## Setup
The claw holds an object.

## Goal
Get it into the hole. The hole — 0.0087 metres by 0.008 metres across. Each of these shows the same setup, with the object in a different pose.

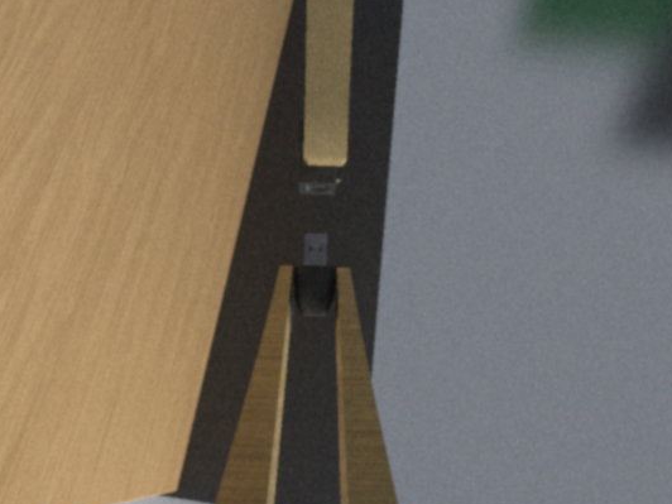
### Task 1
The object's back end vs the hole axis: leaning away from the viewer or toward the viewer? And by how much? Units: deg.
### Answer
0°
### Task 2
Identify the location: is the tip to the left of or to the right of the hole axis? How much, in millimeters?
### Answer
0.0 mm
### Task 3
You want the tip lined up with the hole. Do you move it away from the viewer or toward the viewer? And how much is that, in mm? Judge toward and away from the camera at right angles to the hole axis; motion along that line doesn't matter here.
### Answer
0.0 mm
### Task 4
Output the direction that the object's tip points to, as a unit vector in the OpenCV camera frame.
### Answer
[0.03, -0.99, 0.13]

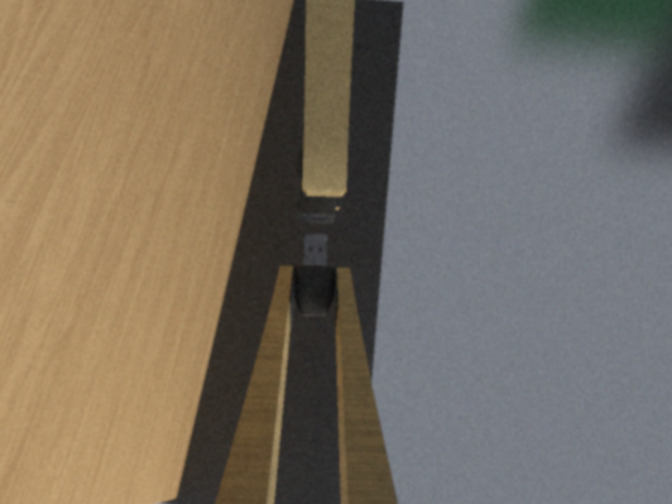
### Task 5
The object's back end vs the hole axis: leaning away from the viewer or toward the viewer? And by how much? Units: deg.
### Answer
0°
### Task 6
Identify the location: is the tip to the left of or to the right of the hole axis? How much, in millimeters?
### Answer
0.0 mm
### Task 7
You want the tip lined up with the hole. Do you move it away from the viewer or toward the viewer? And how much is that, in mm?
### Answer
0.0 mm
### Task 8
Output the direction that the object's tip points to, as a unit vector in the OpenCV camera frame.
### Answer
[0.03, -0.99, 0.13]

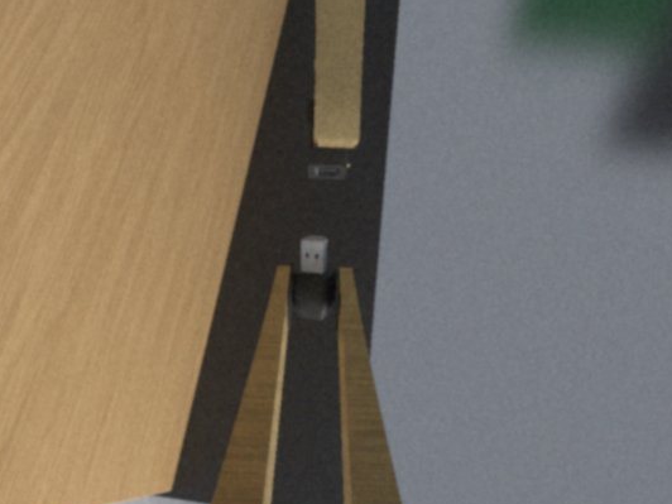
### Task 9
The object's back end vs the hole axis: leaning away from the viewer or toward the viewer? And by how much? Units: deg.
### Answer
24° away
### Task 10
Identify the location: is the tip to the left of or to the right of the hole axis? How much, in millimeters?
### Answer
3.4 mm left
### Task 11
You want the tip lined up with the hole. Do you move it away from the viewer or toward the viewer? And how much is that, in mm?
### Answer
1.0 mm toward
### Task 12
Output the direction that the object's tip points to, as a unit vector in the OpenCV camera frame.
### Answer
[0.02, -0.96, -0.29]

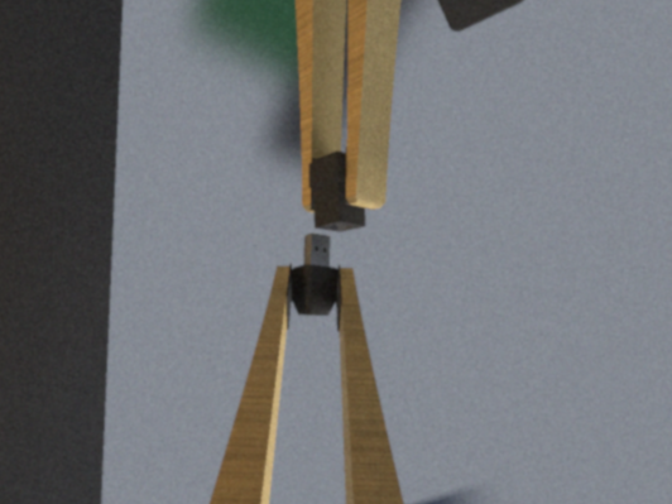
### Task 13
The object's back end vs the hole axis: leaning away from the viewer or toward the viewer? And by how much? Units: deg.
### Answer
3° toward
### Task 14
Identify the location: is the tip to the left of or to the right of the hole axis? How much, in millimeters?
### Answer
8.7 mm left
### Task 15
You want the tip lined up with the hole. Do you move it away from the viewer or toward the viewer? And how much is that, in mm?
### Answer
9.0 mm toward
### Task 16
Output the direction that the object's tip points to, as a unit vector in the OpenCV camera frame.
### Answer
[0.03, -0.99, 0.13]

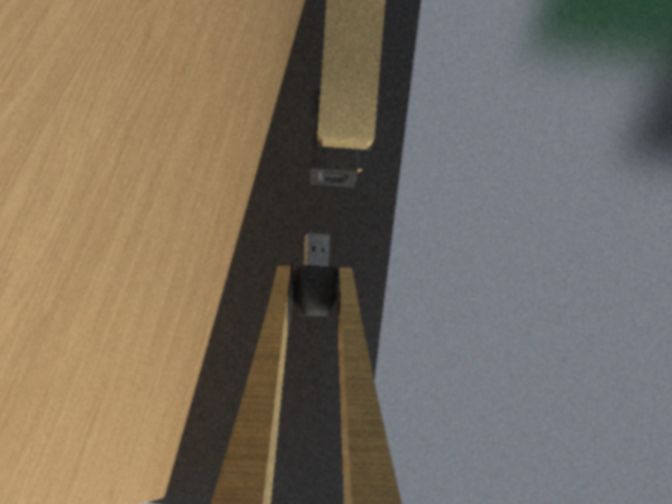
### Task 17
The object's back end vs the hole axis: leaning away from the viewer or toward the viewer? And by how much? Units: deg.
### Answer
0°
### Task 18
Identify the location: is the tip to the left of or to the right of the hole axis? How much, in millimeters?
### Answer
4.2 mm left
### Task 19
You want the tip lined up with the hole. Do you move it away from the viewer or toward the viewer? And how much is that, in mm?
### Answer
34.2 mm toward
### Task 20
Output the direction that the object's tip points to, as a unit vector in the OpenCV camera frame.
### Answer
[0.03, -0.99, 0.13]

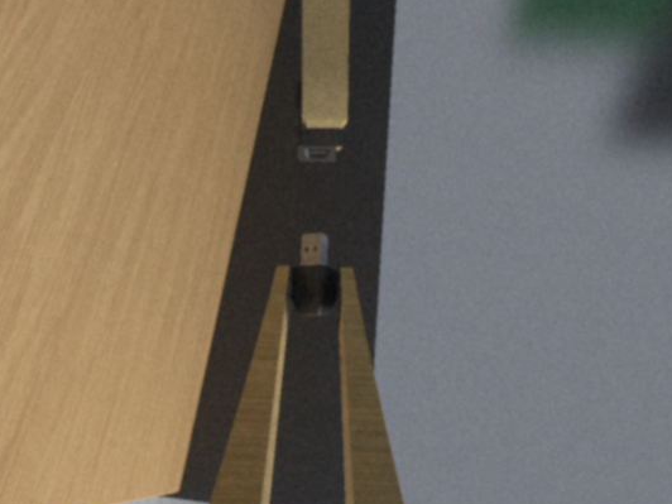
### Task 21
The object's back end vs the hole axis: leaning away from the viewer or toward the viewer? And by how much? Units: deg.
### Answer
0°
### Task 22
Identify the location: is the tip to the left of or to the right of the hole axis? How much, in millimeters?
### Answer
0.1 mm right
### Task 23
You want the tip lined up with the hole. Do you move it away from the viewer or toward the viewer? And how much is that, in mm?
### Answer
8.7 mm toward
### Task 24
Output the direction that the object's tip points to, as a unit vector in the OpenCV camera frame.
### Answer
[0.04, -0.99, 0.13]

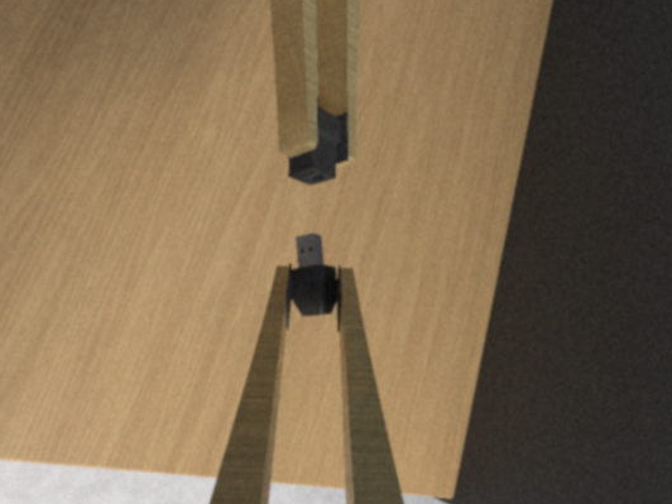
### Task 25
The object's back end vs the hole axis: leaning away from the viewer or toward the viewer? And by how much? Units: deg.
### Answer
0°
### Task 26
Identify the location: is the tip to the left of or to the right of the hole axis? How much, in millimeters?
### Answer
0.0 mm
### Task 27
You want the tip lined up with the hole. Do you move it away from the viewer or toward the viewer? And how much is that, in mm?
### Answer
0.1 mm toward
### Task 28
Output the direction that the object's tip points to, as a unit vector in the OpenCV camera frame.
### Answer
[-0.09, -0.99, 0.12]

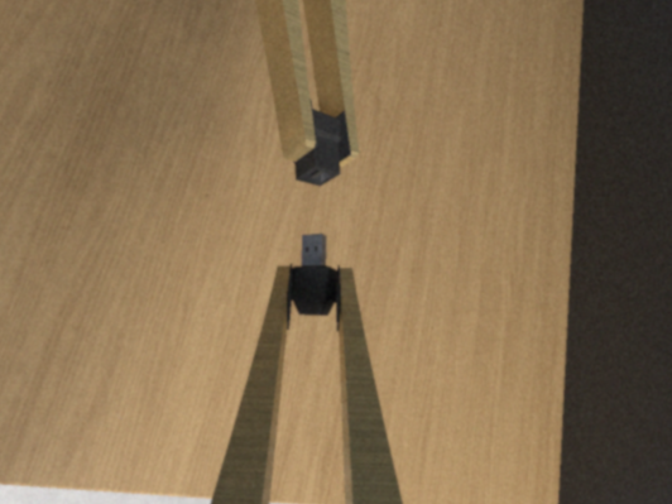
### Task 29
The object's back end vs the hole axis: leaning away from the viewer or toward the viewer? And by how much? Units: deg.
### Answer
4° away
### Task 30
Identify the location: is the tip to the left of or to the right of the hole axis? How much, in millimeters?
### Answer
2.4 mm left
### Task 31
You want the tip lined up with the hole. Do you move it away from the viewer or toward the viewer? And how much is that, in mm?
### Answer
3.6 mm away
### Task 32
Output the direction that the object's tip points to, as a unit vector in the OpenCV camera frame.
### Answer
[0.03, -0.99, 0.13]
